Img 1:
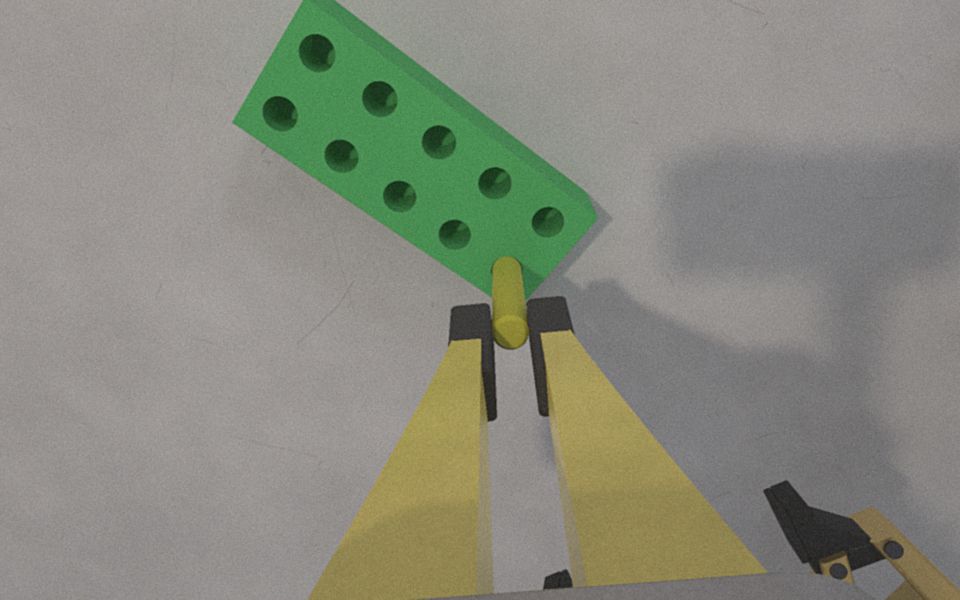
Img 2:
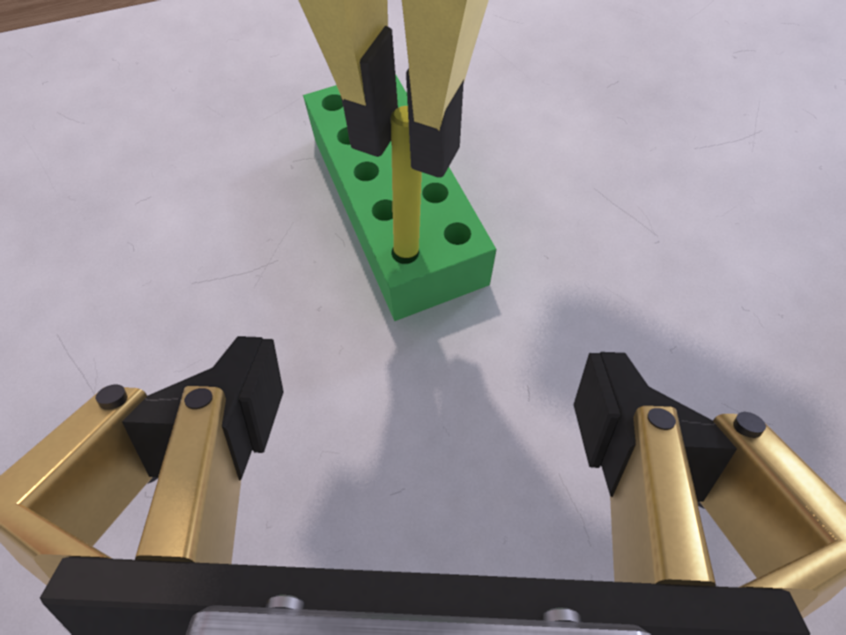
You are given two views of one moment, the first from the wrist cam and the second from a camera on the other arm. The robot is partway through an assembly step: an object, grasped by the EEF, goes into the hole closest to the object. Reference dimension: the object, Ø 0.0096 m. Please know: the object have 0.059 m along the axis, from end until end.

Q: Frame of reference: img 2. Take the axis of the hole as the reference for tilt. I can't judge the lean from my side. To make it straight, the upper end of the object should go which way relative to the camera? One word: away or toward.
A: toward
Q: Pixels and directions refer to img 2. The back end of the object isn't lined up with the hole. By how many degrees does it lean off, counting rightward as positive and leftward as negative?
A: +4°
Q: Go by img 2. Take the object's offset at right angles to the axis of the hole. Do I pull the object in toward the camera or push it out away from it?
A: Pull it in toward the camera, 0.8 mm.
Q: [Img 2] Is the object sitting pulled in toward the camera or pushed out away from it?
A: Pushed out away from the camera, 0.8 mm.
